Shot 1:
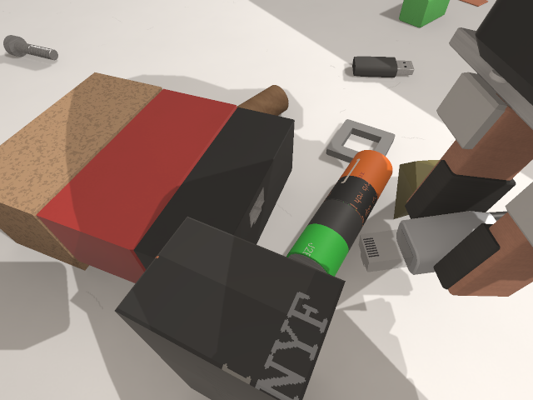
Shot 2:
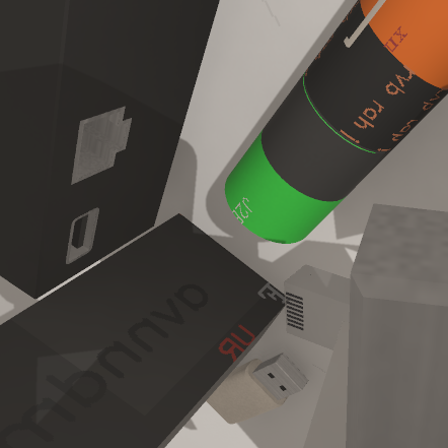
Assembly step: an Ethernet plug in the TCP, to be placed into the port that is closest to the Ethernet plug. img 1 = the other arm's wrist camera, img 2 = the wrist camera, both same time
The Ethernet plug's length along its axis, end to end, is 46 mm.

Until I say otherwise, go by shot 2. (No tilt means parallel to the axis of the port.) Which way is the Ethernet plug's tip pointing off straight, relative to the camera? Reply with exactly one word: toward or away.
away
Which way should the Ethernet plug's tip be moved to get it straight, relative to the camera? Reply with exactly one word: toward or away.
toward
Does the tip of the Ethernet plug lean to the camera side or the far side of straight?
It leans to the far side, by 24°.
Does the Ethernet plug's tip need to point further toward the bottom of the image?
No
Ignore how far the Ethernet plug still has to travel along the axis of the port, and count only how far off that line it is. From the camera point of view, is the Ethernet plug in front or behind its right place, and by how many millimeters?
Behind, 4.6 mm
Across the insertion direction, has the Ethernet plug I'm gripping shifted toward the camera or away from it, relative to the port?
It has shifted away from the camera.
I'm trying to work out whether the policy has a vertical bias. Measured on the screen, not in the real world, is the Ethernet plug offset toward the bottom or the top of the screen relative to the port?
Bottom
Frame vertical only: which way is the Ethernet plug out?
Toward the bottom
